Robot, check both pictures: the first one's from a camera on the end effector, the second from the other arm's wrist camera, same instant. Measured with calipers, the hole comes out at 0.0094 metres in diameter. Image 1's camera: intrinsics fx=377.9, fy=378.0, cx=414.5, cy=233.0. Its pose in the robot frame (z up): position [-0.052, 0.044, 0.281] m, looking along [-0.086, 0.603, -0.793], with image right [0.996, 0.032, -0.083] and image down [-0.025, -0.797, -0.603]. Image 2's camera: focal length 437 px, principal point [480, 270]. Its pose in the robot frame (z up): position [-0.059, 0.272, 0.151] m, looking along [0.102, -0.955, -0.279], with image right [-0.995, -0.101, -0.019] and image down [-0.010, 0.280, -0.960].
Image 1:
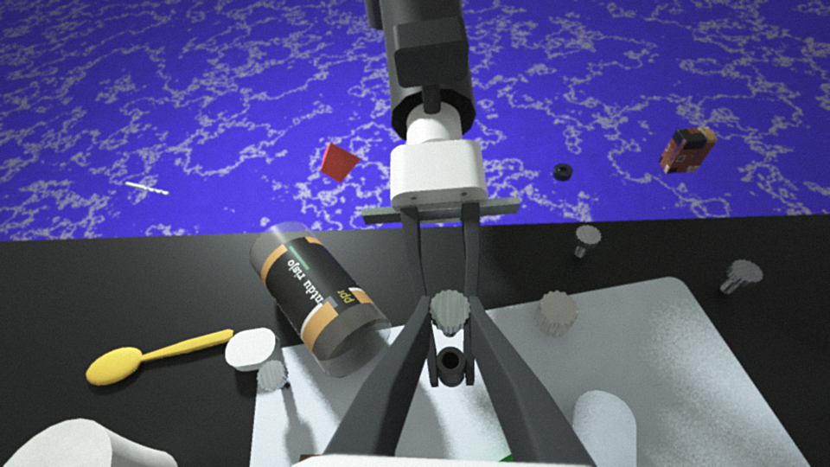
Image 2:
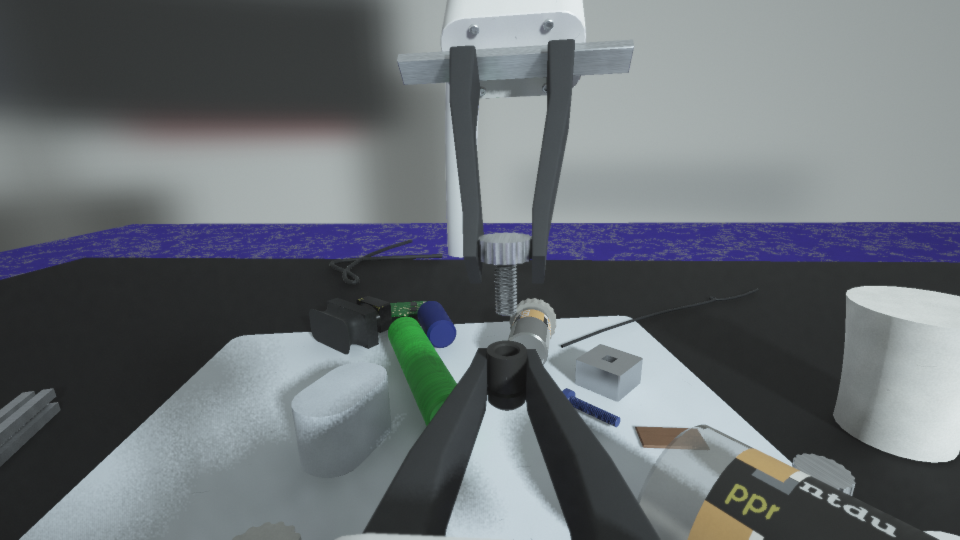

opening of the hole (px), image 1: [450, 360]
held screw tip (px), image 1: [449, 330]
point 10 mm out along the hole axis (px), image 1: [450, 353]
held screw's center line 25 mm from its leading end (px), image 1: [449, 310]
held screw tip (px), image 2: [506, 312]
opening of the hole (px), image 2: [506, 349]
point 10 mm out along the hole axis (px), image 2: [506, 326]
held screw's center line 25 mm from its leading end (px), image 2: [505, 245]
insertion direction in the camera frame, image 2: [0.02, 0.95, 0.30]
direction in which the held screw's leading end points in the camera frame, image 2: [0.03, 0.96, 0.26]
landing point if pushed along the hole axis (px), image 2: [506, 360]
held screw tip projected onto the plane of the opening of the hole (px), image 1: [450, 345]
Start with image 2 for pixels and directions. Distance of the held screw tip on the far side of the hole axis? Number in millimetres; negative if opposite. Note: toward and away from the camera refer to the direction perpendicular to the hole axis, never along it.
-8.4
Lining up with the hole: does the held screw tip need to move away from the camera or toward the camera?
away
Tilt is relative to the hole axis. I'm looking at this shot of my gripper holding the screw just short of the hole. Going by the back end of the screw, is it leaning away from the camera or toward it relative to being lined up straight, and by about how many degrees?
Away from the camera, 2.3°
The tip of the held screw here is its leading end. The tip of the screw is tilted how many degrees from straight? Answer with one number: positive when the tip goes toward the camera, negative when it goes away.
+2.3°
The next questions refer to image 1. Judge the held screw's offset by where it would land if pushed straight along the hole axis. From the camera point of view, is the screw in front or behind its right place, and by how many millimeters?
Behind, 8.4 mm
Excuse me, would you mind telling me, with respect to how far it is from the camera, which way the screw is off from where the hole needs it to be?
Too far from the camera
